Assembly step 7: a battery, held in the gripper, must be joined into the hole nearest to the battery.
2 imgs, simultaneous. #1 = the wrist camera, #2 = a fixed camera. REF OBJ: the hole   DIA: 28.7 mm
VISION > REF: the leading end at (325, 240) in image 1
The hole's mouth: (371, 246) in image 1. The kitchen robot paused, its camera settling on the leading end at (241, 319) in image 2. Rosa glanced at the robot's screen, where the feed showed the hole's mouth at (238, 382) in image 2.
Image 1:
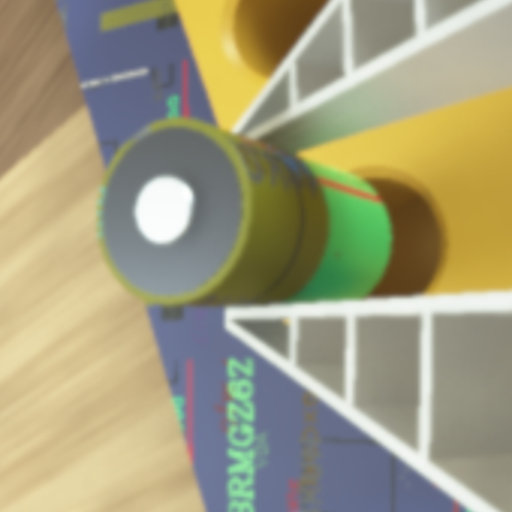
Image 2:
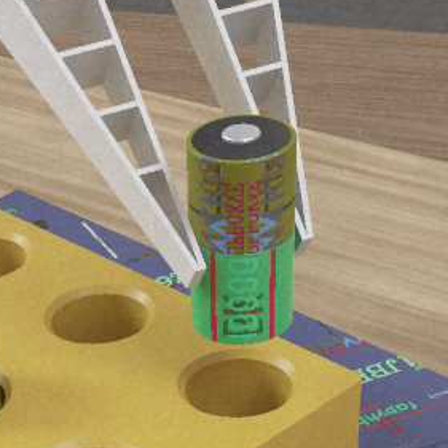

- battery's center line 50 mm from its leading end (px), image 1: (167, 210)
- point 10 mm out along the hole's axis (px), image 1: (351, 241)
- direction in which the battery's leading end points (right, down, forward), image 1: [0.59, 0.00, 0.81]
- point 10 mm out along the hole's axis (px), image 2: (238, 350)
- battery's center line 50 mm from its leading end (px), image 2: (241, 136)
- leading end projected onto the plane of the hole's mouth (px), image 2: (241, 382)
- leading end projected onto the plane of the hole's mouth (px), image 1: (367, 249)
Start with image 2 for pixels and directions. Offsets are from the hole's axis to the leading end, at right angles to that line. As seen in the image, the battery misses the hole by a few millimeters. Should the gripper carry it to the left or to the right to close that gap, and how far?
To the left, 1.0 mm
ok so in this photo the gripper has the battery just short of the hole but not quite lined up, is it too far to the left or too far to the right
too far to the right
